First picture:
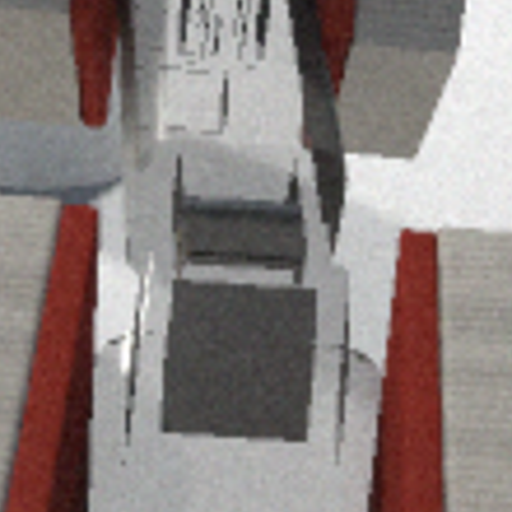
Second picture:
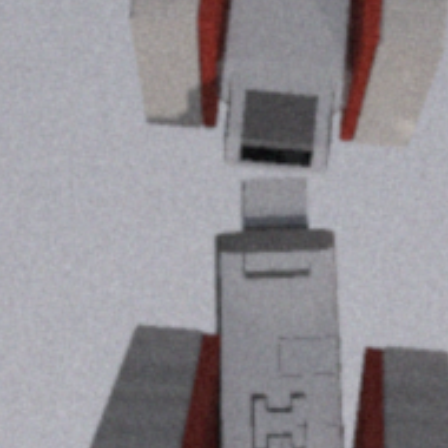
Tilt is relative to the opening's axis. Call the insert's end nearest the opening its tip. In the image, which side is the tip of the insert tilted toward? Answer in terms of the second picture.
Left
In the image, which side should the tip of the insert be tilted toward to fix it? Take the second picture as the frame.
Right
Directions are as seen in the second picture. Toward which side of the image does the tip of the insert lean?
Left
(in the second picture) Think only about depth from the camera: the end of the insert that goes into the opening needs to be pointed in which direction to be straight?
Away from the camera
